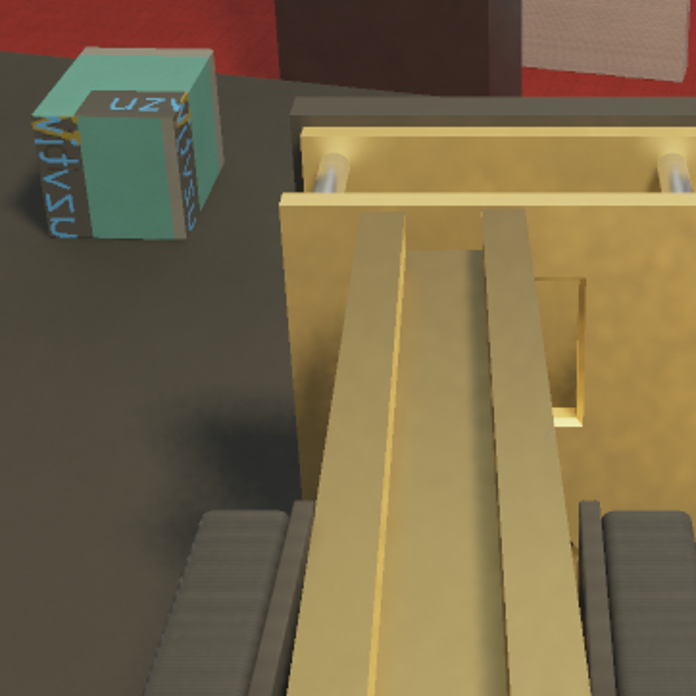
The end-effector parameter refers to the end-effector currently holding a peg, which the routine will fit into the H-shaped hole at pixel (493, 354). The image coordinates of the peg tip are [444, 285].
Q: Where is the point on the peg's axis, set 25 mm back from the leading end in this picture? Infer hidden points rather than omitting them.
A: [444, 373]
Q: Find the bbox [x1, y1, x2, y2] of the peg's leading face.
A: [361, 209, 525, 359]
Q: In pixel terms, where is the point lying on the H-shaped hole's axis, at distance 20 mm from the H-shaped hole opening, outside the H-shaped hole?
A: [491, 439]
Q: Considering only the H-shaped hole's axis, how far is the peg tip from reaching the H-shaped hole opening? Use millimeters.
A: 11.1 mm
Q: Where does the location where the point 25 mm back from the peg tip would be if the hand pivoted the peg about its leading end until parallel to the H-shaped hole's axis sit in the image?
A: [434, 397]
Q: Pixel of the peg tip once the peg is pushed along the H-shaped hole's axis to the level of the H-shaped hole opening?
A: [448, 243]
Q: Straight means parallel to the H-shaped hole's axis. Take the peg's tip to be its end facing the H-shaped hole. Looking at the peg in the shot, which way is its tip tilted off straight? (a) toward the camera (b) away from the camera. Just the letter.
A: b
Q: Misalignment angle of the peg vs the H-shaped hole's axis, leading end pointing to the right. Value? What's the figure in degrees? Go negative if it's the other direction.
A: -2
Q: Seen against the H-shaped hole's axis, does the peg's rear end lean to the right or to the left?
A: Right
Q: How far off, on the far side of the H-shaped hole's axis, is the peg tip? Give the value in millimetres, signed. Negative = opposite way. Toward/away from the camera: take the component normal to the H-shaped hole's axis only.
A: -20.2
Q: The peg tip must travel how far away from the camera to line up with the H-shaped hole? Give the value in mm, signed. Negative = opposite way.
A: 20.2
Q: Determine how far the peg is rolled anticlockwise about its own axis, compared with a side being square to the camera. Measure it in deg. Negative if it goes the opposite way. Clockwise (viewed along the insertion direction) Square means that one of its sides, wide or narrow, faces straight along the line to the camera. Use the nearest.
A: 1
